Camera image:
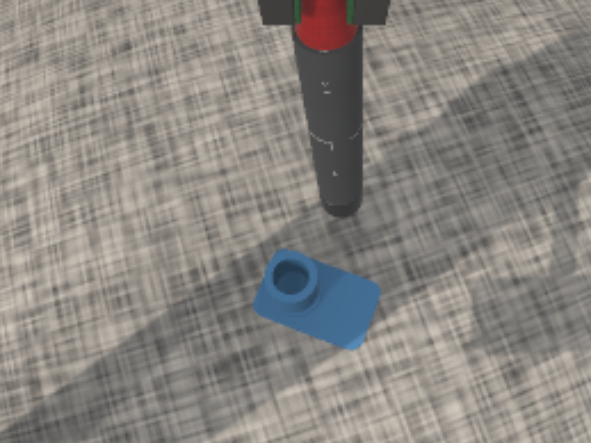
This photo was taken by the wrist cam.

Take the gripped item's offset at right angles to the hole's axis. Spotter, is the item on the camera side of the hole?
No
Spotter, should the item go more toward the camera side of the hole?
Yes
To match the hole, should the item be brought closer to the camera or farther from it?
Closer
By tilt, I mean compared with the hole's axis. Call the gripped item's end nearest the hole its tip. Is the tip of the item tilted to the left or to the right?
The tip is tilted to the right.
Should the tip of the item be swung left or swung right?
It should be swung left.
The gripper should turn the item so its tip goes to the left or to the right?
So the tip goes to the left.
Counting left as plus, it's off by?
-26.0 mm
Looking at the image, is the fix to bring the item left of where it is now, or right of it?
The fix is to bring it left.
